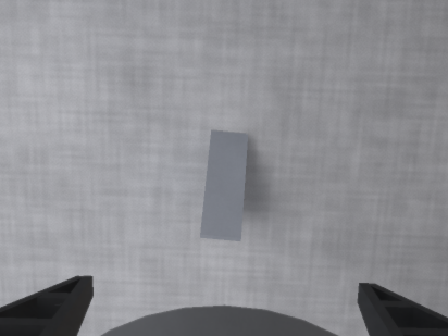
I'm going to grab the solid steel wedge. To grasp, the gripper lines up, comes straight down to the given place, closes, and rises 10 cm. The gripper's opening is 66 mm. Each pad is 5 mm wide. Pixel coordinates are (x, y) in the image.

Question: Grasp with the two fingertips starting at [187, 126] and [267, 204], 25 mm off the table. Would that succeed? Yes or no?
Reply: No
